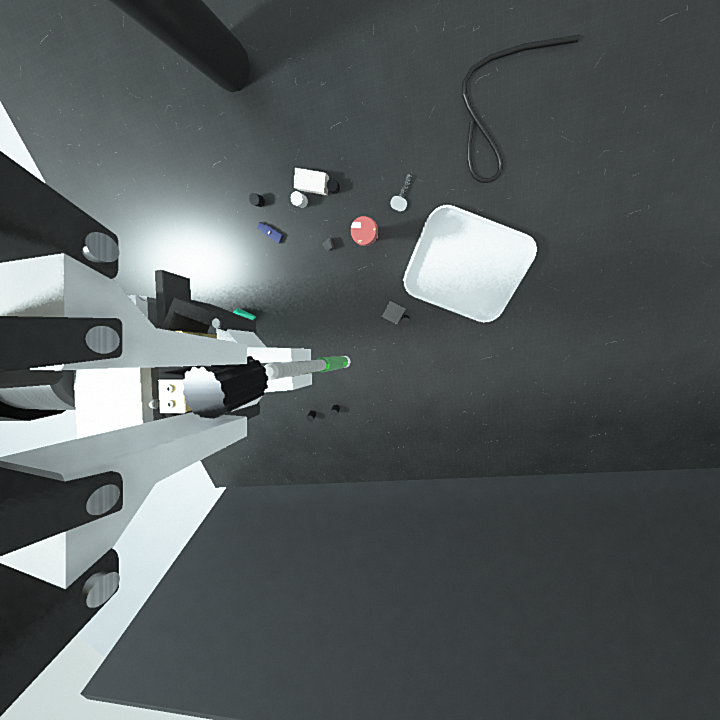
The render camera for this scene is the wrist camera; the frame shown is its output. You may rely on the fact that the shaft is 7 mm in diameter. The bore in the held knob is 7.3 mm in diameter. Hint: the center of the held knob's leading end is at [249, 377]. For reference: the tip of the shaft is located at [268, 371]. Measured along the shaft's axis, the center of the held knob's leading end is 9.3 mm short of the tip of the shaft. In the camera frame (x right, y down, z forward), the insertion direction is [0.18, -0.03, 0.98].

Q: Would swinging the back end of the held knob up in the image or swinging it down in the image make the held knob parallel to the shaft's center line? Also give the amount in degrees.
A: Up, 8°
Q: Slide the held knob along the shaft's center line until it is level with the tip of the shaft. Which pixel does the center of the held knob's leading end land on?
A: [263, 375]
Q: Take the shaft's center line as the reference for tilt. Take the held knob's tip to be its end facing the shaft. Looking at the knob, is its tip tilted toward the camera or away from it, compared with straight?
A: toward
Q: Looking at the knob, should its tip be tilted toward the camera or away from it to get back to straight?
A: away
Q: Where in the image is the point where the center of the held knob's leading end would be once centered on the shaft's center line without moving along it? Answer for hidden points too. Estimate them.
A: [255, 373]
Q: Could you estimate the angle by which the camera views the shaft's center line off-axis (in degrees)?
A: 30°
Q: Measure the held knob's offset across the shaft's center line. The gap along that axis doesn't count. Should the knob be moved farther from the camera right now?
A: No
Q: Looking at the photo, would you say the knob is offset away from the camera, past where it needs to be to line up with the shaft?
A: Yes
